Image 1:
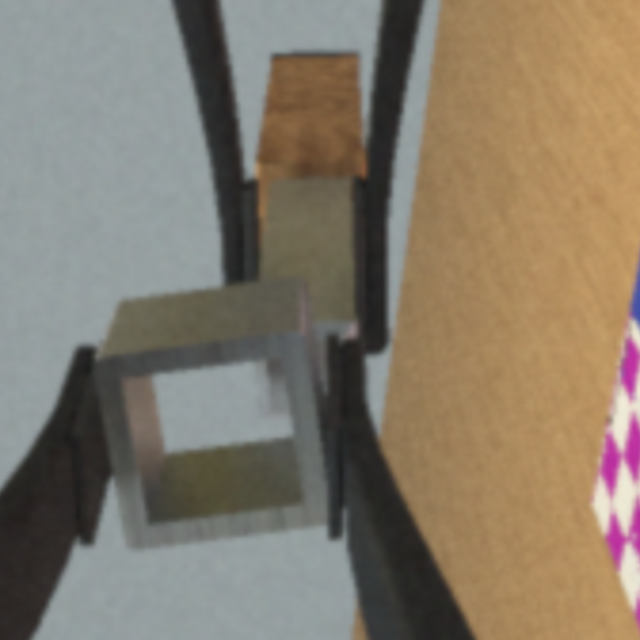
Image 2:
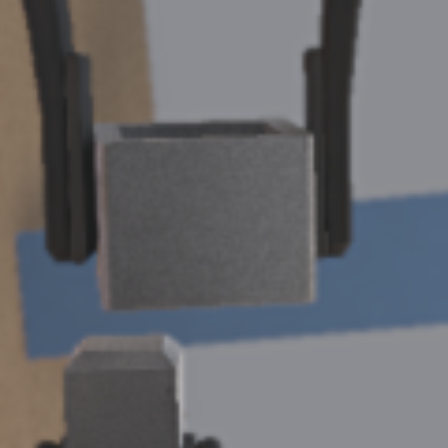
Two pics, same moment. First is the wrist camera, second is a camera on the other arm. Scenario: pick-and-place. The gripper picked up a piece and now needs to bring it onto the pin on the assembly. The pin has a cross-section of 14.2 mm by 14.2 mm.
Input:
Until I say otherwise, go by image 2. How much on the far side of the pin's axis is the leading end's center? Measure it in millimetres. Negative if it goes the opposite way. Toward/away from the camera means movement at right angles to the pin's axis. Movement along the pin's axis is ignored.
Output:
-4

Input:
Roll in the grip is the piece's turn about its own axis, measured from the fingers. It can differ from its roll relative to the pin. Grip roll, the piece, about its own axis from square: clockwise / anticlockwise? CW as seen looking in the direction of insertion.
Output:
anticlockwise

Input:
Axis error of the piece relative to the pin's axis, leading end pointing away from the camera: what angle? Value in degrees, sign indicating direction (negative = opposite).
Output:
+2

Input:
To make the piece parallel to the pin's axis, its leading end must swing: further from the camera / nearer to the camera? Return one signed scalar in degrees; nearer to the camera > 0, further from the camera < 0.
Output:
+2

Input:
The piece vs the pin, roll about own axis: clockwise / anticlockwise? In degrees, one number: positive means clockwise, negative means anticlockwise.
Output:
-7
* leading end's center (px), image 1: (225,377)
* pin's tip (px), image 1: (304,376)
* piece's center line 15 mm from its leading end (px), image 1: (217,425)
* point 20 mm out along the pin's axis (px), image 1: (302,444)
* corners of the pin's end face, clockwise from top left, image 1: (266,342), (341,340), (342,409), (268,411)
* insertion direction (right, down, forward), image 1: [-0.02, -0.25, 0.97]
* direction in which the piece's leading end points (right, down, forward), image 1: [-0.01, -0.21, 0.98]
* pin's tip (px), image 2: (123,343)
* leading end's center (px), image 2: (201,287)
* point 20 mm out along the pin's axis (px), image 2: (118,187)
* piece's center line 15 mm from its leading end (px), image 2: (198,168)
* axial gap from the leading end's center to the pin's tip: 8 mm
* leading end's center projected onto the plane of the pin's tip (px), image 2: (202,346)
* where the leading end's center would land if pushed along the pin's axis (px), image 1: (229,353)
